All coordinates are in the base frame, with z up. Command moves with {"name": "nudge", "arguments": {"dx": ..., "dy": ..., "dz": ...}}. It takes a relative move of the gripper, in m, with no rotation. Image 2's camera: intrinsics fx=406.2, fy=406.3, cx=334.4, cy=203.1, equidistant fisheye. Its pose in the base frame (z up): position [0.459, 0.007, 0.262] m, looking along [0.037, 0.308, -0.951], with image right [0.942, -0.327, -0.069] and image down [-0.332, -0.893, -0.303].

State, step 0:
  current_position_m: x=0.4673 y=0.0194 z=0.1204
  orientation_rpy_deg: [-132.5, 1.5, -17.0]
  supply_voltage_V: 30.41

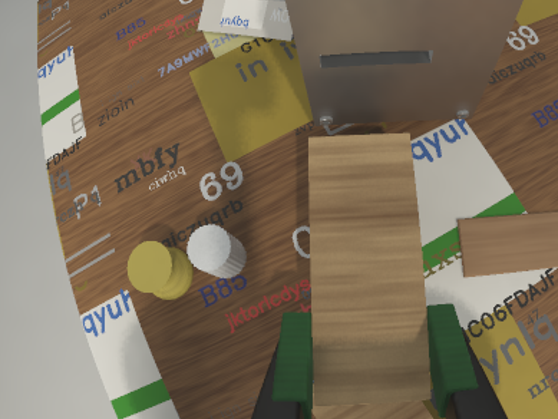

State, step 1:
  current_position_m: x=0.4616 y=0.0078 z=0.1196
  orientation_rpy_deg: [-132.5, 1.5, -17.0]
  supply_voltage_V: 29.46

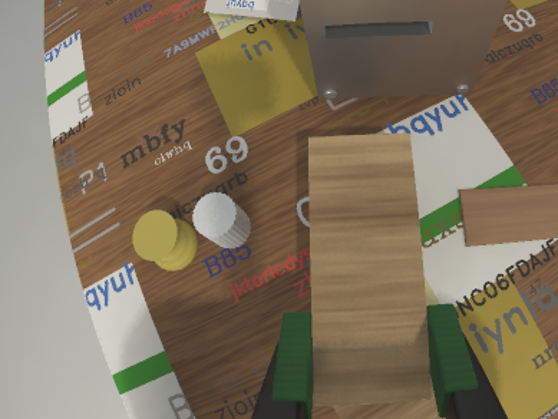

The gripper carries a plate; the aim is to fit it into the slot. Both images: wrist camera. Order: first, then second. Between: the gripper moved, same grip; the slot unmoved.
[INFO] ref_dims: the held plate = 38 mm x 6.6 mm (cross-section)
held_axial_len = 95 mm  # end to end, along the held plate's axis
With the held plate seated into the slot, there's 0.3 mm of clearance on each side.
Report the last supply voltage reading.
29.46 V
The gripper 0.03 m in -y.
{"name": "nudge", "arguments": {"dx": 0.0000, "dy": -0.0300, "dz": 0.0000}}
